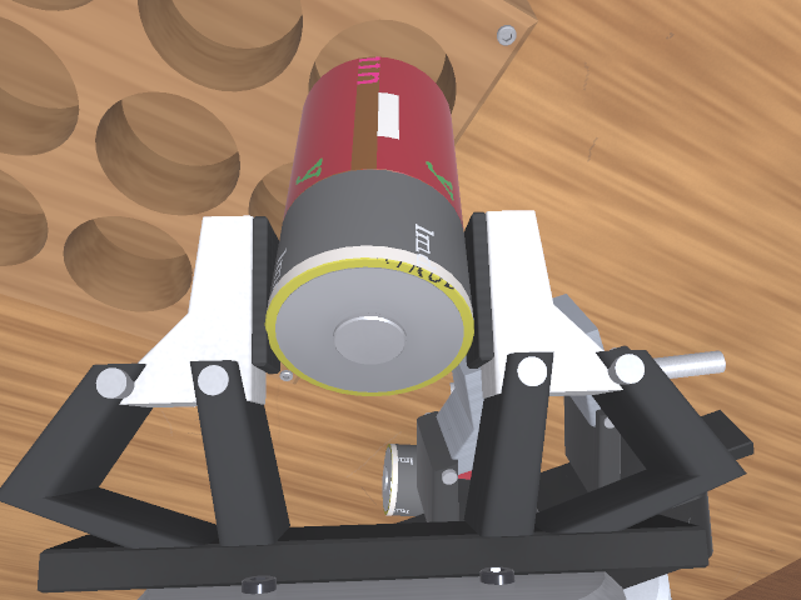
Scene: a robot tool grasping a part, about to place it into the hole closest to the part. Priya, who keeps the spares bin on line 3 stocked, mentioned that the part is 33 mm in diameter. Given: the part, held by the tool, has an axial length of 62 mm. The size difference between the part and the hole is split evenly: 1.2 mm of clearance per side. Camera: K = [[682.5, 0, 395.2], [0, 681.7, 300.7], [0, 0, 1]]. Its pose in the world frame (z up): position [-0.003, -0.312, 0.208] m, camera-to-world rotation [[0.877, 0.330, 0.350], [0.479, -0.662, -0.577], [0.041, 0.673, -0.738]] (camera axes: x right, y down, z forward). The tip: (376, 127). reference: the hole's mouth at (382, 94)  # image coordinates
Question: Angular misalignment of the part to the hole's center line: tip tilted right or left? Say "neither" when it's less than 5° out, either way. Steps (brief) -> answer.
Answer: Tip at (376, 127)
50 mm back along its center line: (371, 287)
If it were straight, that would be at (383, 272)
The difference has a component of 12.5 px left
At about 5.97 px/mm, that's 12.5 / 5.97 = 2.1 mm
Its rear end leans asin(2.1 / 50) = 2° that way, so its tip points right
Answer: neither
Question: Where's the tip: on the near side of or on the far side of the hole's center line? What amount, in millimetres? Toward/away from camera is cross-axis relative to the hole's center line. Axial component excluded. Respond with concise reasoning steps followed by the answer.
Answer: Tip at (376, 127), hole at (382, 94)
Gap along the axis ≈ 17.4 mm
Pushed straight in, it lands at (375, 91)
Its miss has a component of 3.3 px to the near side
Scale that way ≈ 3.94 px/mm
Offset = 3.3 / 3.94 = 0.8 mm
Answer: near side, 0.8 mm
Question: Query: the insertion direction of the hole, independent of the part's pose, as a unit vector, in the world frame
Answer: [0.00, 0.00, -1.00]
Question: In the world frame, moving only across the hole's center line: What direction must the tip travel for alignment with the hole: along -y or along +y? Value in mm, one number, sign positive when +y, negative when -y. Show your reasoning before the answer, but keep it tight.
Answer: Move right ≈ 1.7 mm, along [0.86, 0.51, 0.00]
Move to the far side ≈ 0.8 mm, along [0.51, -0.86, 0.00]
y: 1.7 × 0.51 + 0.8 × -0.86 = 0.2 mm
Answer: 0.2
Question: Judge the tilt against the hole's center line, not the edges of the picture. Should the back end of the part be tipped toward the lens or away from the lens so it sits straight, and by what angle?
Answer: Toward the lens, 4°
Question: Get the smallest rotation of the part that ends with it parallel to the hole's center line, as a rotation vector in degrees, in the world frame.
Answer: [-4, 0, 0]
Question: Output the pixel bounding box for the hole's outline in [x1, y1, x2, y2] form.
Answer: [308, 20, 455, 159]
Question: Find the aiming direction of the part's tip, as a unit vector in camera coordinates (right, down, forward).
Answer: [0.00, -0.72, 0.69]
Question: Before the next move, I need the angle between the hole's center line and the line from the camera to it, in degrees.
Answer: 26°
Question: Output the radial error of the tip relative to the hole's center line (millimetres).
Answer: 1.9 mm
